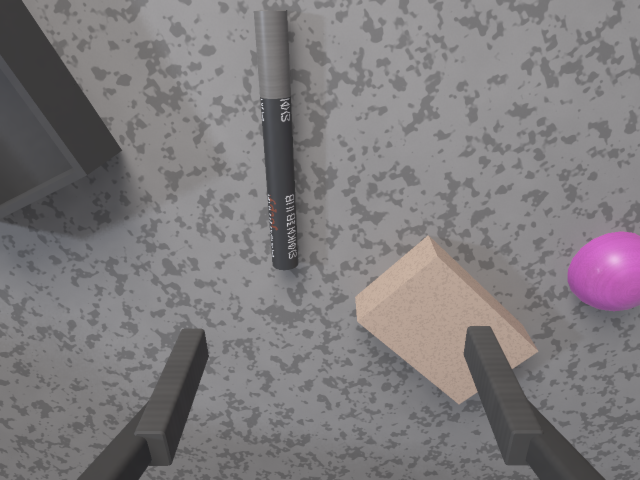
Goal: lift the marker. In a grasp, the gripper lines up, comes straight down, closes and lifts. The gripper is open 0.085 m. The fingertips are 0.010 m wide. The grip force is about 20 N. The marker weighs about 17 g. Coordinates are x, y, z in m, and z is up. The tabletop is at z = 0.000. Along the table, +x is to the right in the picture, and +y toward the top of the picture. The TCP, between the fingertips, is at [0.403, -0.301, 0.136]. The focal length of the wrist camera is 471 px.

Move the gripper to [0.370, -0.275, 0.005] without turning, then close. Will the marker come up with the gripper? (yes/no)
yes

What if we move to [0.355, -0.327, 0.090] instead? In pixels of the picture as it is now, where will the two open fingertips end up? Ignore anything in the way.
[130, 321] and [320, 320]

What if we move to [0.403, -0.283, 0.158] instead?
[181, 339] and [495, 337]

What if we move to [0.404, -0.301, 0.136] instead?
[211, 342] and [469, 340]

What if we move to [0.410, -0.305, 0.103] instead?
[246, 297] and [461, 295]
